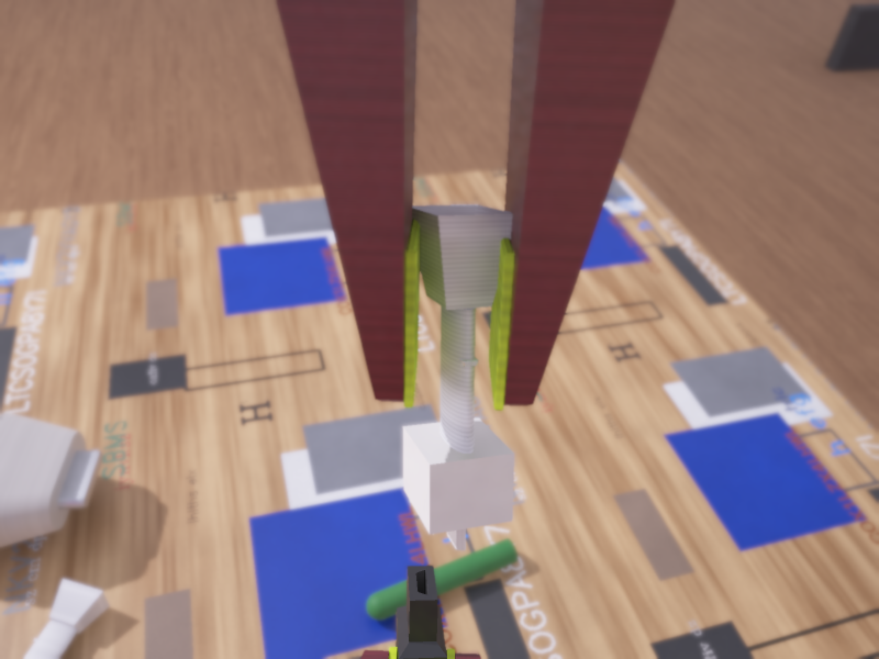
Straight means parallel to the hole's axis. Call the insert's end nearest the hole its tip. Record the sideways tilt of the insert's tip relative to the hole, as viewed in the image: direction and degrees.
Right, 1.6°

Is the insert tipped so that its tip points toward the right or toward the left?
Its tip points toward the right.

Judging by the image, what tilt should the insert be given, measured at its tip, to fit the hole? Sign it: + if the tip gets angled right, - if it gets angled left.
-1.6°

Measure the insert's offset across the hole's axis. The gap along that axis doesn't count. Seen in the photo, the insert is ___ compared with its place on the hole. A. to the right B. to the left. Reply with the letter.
A

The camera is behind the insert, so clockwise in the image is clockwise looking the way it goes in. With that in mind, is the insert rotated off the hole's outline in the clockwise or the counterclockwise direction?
It's rotated off in the counterclockwise direction.

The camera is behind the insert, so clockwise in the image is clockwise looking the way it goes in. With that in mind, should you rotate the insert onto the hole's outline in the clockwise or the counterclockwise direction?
Rotate it in the clockwise direction.

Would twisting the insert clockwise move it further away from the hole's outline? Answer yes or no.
No
